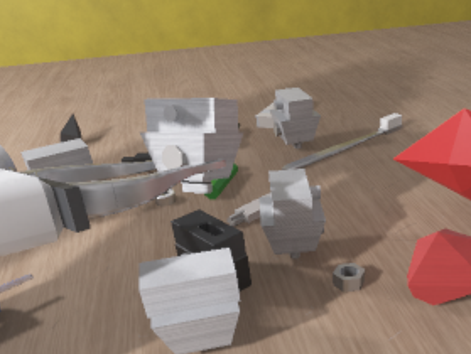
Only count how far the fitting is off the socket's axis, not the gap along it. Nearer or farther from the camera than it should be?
farther
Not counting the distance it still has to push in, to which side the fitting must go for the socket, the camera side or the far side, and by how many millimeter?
To the camera side, 10.2 mm.
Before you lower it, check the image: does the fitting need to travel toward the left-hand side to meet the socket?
No
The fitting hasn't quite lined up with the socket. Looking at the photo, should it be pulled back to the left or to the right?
It should be pulled back to the right.
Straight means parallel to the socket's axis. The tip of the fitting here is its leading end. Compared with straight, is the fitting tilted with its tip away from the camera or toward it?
It's tilted with its tip toward the camera.
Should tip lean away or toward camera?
away
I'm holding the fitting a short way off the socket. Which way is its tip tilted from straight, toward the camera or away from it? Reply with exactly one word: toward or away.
toward
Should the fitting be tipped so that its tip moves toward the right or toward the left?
Its tip should move toward the right.
